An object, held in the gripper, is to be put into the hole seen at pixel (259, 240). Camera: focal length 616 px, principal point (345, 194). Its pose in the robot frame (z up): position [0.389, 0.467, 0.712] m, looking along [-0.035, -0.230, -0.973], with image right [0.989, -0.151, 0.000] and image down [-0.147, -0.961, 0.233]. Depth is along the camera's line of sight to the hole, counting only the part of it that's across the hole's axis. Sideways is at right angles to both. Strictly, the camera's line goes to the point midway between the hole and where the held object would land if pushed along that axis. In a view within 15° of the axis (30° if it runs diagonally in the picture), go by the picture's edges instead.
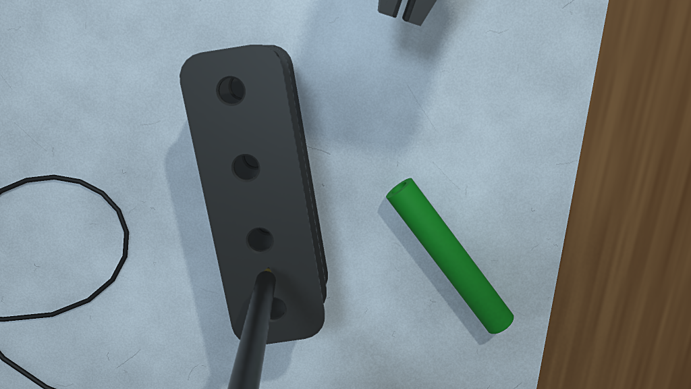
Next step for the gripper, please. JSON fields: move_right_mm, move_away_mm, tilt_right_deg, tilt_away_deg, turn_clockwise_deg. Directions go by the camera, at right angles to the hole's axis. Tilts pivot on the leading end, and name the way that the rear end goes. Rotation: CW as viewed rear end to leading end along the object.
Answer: {"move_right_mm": -6.8, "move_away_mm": -7.5, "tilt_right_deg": -2, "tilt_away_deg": 5, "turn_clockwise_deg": 0}

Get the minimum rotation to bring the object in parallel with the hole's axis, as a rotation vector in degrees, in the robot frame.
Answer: [3, -4, 0]

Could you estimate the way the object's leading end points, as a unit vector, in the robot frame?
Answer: [-0.07, -0.05, -1.00]

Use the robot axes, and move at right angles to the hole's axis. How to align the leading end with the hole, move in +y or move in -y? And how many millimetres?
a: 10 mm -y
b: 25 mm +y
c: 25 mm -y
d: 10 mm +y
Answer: d

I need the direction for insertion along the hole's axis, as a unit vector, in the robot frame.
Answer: [0.00, 0.00, -1.00]
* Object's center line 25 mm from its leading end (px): (264, 289)
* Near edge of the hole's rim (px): (264, 230)
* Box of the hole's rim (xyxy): [247, 229, 271, 252]
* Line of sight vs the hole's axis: 19 degrees
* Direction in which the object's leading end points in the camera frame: [-0.06, -0.17, 0.98]
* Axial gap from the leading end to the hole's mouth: 4 mm
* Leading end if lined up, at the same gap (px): (258, 244)
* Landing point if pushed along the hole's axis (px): (269, 264)
